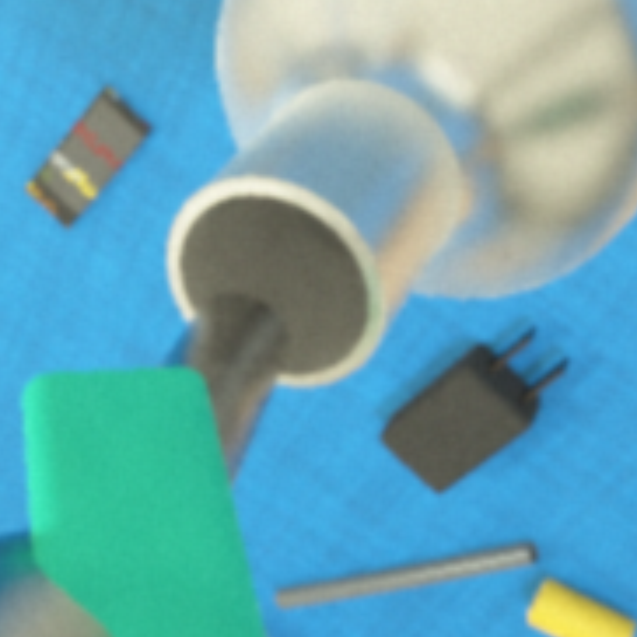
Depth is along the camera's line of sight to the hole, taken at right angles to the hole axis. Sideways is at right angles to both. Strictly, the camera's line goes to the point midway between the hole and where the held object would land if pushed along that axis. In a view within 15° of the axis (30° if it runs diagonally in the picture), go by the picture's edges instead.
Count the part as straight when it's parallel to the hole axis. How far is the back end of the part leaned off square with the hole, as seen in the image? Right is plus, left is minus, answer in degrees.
6.7°

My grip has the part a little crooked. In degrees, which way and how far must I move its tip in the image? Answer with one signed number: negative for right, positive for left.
-6.7°

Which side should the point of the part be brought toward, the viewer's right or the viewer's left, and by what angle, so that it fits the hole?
The viewer's right, 6.7°

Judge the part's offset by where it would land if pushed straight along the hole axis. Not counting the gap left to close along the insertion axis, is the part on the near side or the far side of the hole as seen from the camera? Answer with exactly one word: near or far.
far

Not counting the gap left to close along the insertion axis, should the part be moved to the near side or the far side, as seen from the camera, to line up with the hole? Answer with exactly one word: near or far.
near
